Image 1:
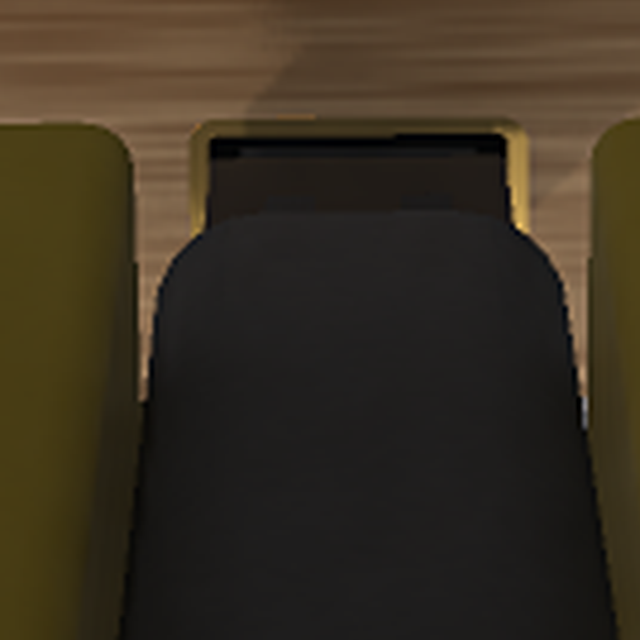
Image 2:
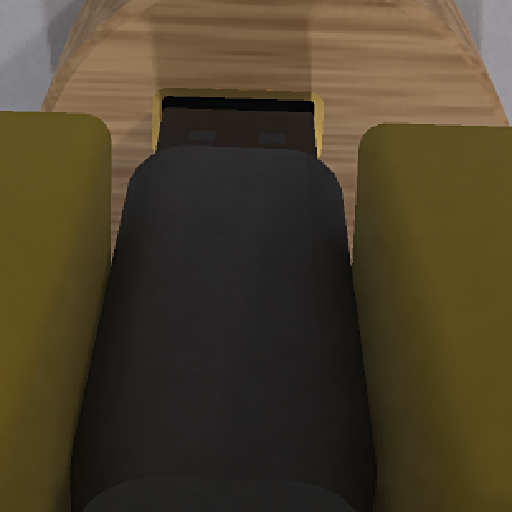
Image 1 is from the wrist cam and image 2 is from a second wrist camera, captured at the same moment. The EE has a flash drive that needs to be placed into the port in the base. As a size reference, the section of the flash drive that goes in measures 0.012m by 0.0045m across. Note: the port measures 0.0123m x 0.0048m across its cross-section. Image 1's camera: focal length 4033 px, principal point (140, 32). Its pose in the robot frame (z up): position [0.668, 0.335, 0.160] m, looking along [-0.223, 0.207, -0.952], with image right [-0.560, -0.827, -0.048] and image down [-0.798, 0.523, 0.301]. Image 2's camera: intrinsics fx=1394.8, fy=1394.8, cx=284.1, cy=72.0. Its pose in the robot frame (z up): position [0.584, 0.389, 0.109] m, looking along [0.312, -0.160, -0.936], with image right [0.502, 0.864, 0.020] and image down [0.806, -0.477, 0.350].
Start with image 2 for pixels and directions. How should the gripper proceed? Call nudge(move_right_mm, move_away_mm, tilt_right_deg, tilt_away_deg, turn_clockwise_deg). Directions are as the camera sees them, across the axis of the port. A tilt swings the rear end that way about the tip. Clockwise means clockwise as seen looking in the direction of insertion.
nudge(0.0, 0.0, 0, 0, 0)
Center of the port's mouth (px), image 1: (358, 190)
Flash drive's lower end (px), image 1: (358, 207)
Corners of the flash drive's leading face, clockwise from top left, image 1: (208, 157), (506, 153), (506, 258), (211, 261)
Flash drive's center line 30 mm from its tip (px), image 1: (364, 515)
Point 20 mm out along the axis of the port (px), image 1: (360, 377)
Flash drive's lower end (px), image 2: (237, 135)
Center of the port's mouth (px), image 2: (237, 125)
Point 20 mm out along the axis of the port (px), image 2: (234, 239)
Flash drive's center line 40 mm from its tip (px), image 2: (225, 430)
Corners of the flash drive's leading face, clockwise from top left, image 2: (162, 106), (313, 111), (311, 163), (162, 158)
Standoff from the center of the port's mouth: 2.0 mm
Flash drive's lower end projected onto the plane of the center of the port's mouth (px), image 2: (237, 125)
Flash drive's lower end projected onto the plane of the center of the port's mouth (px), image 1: (357, 191)
